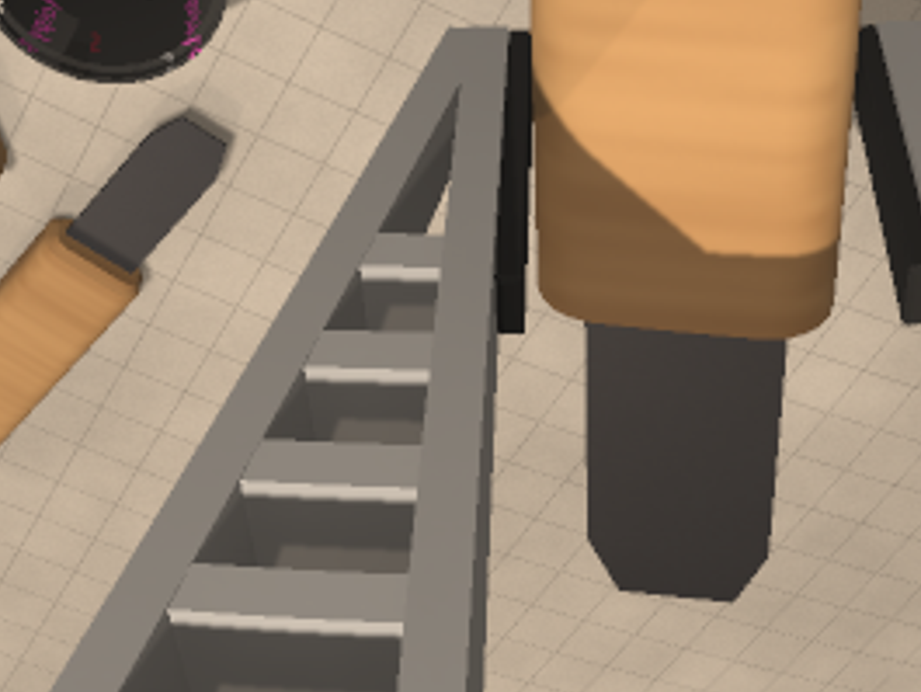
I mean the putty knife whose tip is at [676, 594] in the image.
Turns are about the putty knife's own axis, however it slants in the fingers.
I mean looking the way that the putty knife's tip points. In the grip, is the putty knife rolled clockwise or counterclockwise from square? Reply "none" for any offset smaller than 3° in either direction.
Clockwise
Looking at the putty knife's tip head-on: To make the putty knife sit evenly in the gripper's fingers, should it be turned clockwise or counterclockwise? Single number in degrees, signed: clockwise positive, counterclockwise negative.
10
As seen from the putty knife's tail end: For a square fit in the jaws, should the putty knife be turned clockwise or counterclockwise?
Counterclockwise
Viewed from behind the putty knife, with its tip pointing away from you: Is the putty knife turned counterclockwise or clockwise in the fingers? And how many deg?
10° clockwise
